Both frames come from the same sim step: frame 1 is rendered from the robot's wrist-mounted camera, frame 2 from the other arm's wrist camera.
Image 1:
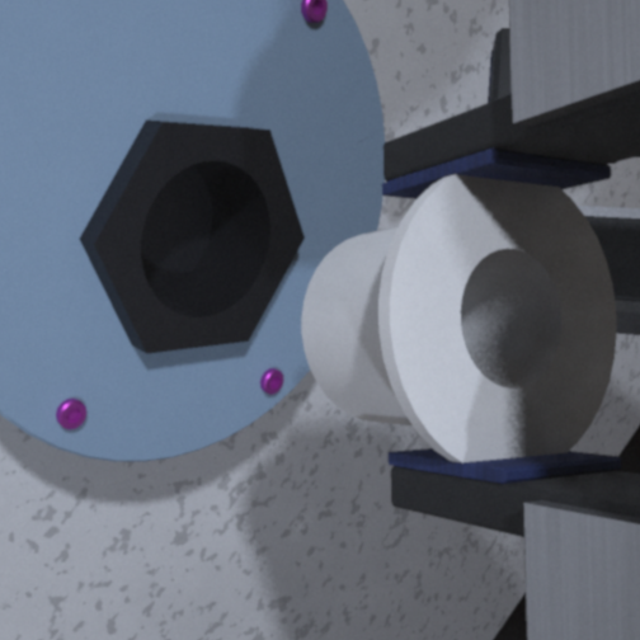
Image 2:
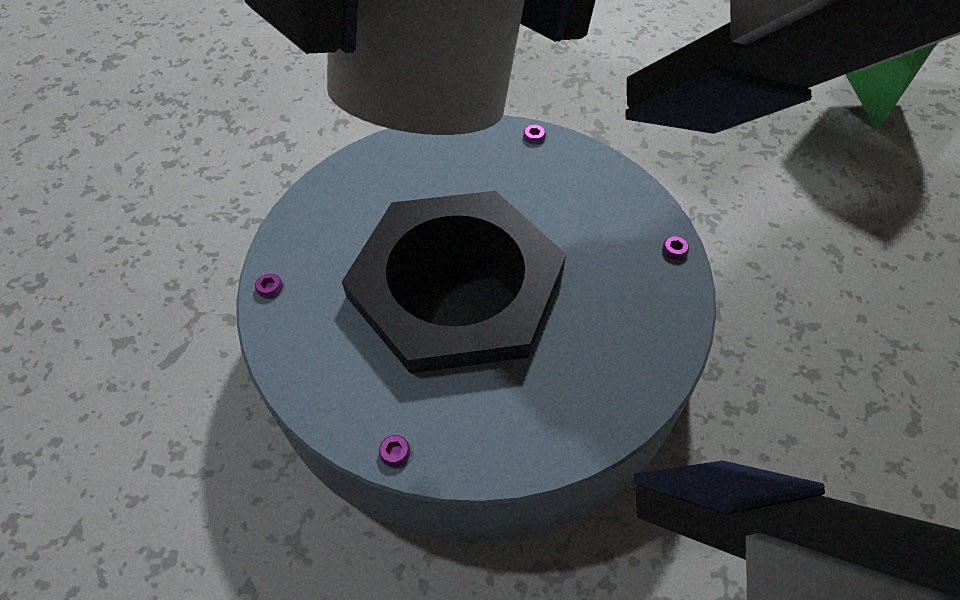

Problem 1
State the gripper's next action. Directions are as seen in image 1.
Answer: Swing the grasped insert's rear end 15 deg down in the image and 13 deg away from the camera, pivoting on its leading end. Shift the grasped insert 4.7 mm up in the image. Then push it straight in.

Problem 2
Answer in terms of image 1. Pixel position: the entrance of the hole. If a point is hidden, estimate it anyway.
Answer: (209, 240)

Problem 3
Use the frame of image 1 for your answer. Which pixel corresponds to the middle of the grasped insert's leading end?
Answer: (380, 327)

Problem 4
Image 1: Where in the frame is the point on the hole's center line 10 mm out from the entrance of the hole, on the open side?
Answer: (239, 250)

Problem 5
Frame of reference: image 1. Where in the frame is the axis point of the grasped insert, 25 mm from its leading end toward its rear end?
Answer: (510, 318)

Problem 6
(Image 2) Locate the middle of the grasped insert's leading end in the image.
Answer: (417, 96)

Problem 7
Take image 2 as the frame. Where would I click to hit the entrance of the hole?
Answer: (455, 267)

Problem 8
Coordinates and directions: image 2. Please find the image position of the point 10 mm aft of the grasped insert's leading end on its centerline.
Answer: (423, 33)

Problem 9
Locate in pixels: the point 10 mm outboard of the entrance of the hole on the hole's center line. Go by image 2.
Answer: (453, 239)

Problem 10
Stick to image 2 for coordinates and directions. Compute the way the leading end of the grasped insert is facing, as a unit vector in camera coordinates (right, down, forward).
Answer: [-0.16, 0.78, 0.60]

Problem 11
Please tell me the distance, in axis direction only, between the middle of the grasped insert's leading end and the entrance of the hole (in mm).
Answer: 48.0 mm

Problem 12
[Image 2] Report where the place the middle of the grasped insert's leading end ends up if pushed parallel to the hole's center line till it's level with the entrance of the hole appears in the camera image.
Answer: (435, 273)

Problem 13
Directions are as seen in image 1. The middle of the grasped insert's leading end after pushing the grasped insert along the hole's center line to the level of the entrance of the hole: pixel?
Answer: (201, 263)

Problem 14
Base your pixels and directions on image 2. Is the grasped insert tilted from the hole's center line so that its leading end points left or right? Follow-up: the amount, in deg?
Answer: left, 11 deg

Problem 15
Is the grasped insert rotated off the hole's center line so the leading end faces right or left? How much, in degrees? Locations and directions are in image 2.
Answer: left, 11 deg
